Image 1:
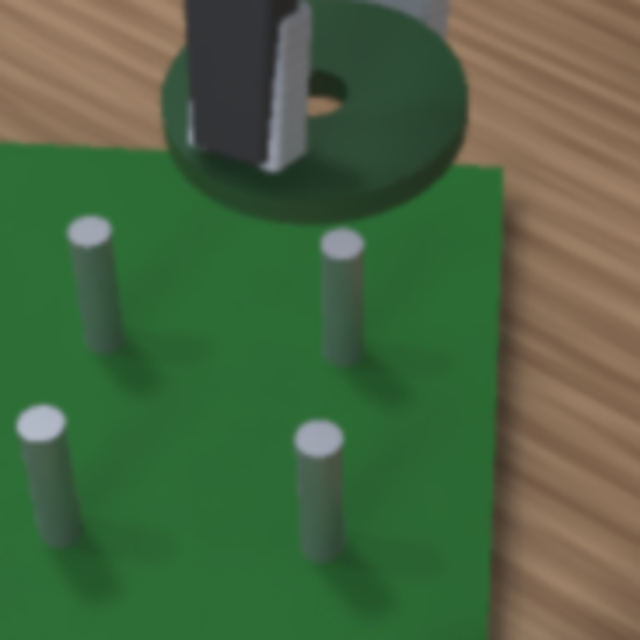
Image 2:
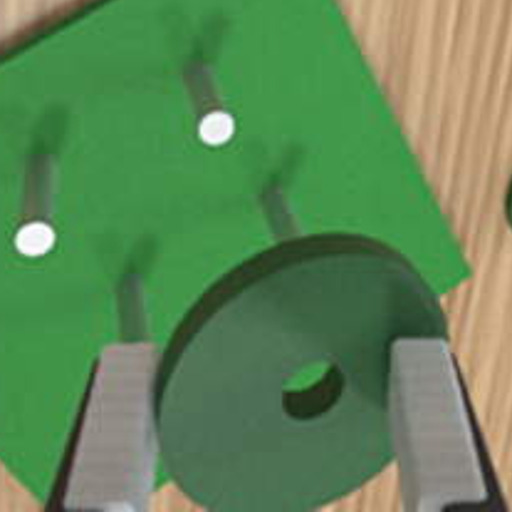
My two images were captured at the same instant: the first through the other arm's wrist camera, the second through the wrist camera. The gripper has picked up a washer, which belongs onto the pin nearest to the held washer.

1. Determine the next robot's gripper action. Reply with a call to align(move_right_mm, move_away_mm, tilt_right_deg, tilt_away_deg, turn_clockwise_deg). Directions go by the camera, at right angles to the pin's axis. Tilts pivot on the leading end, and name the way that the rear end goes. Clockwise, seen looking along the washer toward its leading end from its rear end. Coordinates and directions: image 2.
align(0.3, 0.9, -2, -1, 0)
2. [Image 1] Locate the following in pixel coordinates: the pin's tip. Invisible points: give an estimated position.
(319, 438)
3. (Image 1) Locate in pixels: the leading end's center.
(316, 119)
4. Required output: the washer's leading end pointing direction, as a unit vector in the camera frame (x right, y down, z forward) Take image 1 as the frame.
[0.00, 0.67, 0.74]
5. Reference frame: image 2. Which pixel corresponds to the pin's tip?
(216, 128)
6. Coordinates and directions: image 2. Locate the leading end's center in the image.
(301, 363)
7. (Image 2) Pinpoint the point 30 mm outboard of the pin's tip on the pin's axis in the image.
(246, 207)
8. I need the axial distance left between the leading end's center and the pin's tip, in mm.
67.4 mm
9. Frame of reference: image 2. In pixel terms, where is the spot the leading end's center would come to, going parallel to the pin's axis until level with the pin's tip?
(214, 125)
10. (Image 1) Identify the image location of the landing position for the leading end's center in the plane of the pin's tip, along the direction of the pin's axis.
(324, 437)
